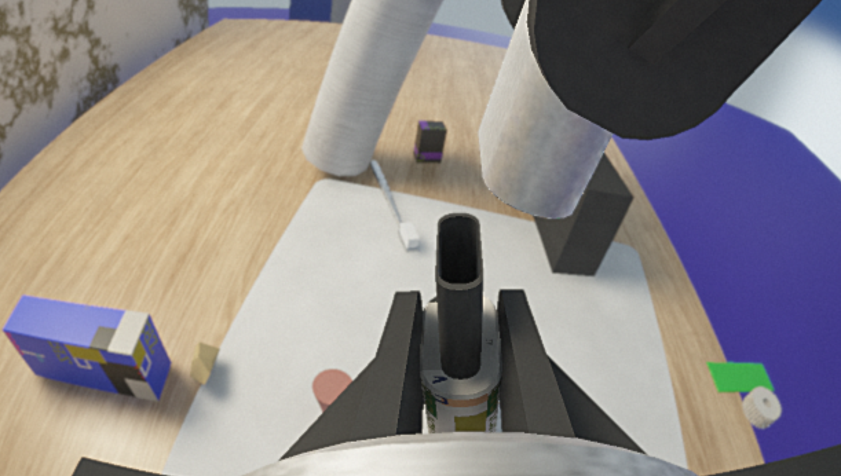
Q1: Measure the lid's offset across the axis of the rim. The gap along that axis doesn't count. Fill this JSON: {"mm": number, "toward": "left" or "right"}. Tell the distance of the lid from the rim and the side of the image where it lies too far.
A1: {"mm": 9.1, "toward": "right"}
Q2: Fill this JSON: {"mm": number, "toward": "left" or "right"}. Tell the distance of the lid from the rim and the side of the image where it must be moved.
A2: {"mm": 9.1, "toward": "left"}
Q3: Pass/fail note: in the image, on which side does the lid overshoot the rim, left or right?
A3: Right
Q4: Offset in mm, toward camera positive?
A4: -1.1 mm
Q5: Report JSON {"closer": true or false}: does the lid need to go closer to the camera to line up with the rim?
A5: {"closer": true}
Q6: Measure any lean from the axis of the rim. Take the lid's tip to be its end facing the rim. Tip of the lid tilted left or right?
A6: Left
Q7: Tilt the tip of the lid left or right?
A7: Right
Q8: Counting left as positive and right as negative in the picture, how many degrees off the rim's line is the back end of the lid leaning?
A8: -17°
